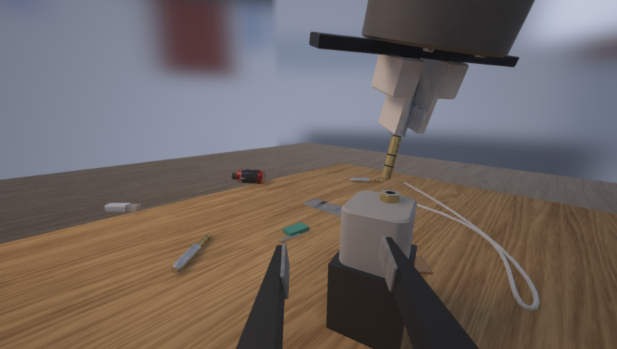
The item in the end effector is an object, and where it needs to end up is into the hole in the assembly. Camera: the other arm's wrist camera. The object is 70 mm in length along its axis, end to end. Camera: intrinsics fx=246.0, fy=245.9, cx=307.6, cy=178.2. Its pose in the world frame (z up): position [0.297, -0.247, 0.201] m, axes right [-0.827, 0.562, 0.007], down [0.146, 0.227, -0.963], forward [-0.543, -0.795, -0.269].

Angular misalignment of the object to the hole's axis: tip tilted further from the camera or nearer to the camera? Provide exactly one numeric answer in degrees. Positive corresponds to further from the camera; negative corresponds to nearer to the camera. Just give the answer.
-7
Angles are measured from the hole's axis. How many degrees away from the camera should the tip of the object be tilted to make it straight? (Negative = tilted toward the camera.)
7°
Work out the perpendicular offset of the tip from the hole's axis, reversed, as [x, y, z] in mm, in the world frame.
[-2.4, 3.3, 0.0]
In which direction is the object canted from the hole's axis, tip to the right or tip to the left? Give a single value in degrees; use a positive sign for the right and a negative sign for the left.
-9
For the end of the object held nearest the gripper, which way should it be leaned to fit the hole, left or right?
left
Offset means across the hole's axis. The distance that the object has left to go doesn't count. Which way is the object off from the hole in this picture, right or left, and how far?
Left, 4 mm
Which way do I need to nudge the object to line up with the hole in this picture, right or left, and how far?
Right, 4 mm
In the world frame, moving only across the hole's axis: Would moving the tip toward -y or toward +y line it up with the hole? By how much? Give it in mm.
3 mm +y
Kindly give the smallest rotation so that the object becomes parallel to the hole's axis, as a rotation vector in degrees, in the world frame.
[3, 10, 0]
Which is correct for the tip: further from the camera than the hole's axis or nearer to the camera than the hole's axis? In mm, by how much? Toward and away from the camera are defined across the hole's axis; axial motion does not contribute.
Hard to tell from this view: somewhere between 2 mm nearer and 8 mm further. A closer look or another angle would help.
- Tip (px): (385, 179)
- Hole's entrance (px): (390, 192)
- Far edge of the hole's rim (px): (390, 191)
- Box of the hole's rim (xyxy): [385, 191, 395, 194]
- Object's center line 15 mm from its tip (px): (391, 157)
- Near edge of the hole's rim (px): (390, 194)
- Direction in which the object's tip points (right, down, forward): [-0.19, 0.96, 0.21]
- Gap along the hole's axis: 9 mm
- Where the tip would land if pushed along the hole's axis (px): (384, 192)
